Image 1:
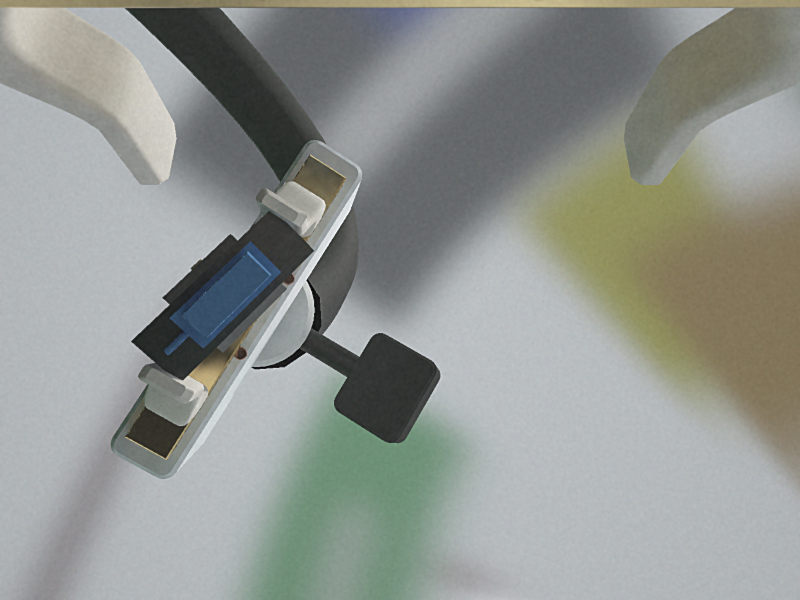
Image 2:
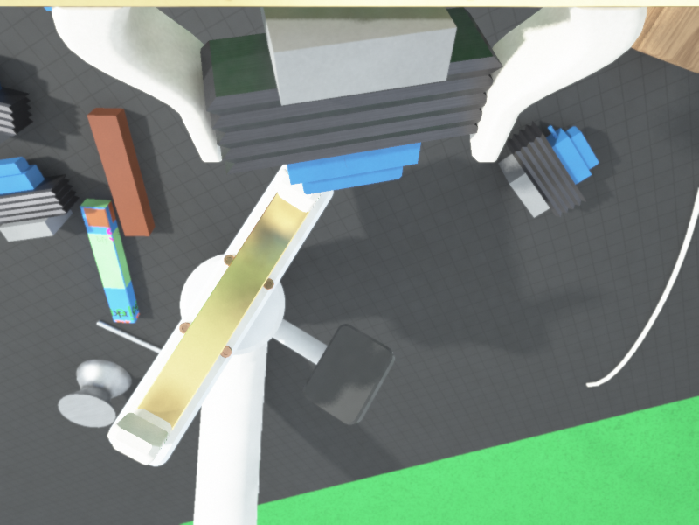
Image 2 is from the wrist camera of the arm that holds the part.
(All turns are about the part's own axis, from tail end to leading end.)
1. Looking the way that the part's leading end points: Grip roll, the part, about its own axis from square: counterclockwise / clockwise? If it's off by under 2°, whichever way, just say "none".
Counterclockwise
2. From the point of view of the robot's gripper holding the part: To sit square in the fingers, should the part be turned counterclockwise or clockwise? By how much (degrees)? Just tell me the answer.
Clockwise, 13°
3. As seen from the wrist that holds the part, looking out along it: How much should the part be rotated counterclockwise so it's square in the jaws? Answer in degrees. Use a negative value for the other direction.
-13
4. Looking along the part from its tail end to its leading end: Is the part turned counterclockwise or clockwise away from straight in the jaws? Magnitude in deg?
Counterclockwise, 13°
